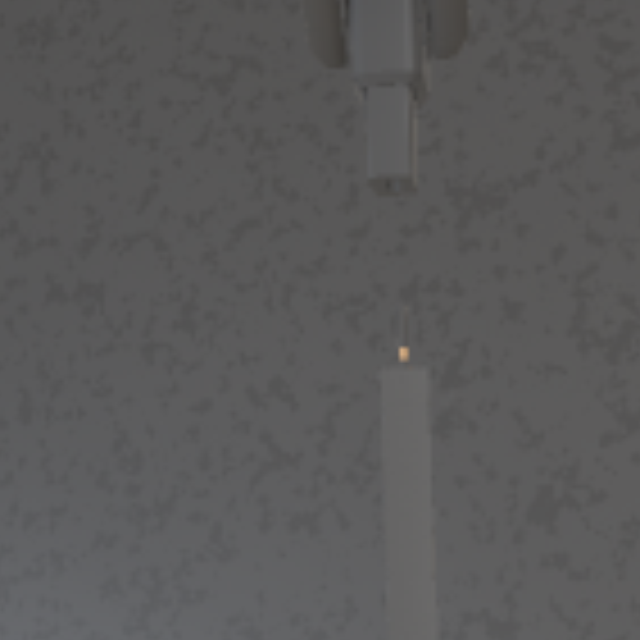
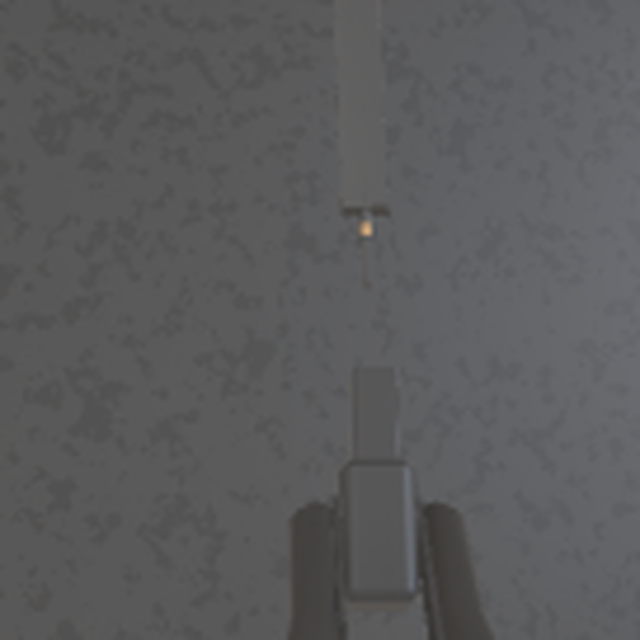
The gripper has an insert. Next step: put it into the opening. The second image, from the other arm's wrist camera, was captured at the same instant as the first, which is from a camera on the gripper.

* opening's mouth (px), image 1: [393, 186]
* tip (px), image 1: [402, 306]
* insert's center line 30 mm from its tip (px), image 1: [410, 564]
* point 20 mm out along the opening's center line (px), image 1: [398, 367]
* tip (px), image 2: [368, 287]
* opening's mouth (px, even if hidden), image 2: [373, 377]
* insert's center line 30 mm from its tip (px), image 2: [358, 31]
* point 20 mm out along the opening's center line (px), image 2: [369, 204]
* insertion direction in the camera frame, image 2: [0.00, 0.94, -0.34]
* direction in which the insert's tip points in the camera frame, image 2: [0.03, 0.99, -0.14]
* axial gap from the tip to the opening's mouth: 12.1 mm
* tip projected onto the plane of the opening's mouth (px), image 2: [370, 391]
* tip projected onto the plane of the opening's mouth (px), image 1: [399, 199]
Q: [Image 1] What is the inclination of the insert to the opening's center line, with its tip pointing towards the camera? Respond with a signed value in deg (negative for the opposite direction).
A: -12
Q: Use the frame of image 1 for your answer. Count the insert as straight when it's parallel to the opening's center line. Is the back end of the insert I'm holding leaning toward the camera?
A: Yes.
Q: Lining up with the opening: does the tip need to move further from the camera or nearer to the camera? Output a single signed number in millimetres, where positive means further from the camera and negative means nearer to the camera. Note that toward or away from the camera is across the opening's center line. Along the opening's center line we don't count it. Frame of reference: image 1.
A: -5.4
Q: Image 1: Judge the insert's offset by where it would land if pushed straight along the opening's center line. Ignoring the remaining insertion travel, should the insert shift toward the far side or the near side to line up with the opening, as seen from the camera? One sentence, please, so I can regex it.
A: It should shift toward the near side.
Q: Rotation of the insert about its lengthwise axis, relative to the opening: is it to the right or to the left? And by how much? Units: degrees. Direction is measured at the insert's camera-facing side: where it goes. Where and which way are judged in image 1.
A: Can't tell exactly from this view: somewhere between 39° left and 26° right. I'd look again from closer, or from another side.
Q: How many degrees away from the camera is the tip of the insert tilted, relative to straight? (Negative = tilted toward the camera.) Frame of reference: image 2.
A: 12°
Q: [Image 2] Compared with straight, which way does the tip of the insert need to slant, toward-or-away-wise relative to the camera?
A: Toward the camera
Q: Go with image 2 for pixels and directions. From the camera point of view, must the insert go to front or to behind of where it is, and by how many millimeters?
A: To front, 5.4 mm
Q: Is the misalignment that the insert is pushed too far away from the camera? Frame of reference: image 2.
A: Yes
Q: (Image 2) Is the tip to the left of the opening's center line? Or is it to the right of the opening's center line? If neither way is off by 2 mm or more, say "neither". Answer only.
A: neither
